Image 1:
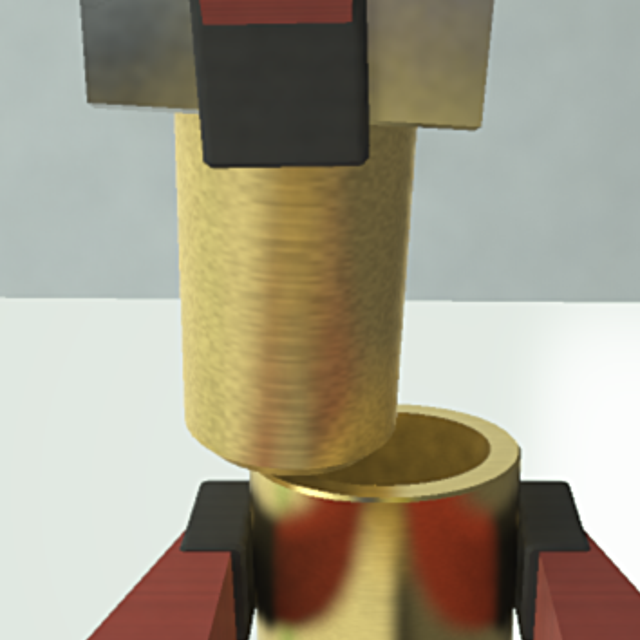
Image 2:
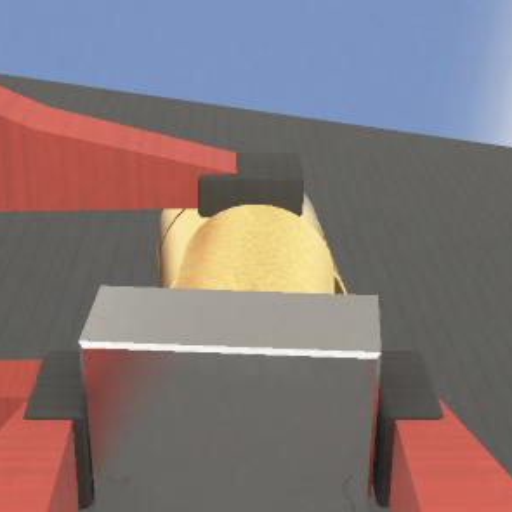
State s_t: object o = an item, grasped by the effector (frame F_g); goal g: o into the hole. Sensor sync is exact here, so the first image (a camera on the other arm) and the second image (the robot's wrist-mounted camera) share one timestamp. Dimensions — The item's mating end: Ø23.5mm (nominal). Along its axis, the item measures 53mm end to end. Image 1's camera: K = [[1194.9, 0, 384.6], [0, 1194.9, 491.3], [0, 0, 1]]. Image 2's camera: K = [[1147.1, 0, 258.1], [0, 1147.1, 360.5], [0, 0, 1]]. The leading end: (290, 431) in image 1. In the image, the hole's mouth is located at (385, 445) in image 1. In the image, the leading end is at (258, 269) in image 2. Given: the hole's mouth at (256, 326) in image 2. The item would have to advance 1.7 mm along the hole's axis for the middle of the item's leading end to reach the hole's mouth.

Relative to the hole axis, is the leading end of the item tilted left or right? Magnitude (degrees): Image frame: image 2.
Right, 9°

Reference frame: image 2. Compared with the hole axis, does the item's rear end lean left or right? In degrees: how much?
Left, 9°

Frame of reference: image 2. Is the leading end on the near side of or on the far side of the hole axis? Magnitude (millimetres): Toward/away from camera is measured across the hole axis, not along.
Near side, 10 mm

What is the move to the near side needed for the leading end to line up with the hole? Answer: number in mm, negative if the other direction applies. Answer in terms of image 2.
-10

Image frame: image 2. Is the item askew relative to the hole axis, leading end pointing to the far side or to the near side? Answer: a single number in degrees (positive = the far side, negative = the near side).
-1

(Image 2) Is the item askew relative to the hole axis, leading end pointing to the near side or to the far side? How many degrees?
Near side, 1°

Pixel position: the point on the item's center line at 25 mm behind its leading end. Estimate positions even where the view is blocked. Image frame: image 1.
(294, 215)

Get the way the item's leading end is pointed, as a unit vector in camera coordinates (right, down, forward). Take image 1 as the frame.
[-0.06, 0.85, 0.52]

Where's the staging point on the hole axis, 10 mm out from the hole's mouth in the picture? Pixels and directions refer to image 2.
(262, 354)

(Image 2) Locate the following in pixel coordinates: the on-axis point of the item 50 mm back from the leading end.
(231, 457)

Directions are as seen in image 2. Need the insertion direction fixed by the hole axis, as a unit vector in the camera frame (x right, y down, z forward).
[-0.09, -0.46, 0.88]

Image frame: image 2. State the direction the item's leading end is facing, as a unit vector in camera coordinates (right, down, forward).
[0.06, -0.51, 0.86]

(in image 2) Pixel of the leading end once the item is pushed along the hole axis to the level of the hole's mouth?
(257, 265)

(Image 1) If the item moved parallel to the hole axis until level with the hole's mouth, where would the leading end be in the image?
(291, 445)
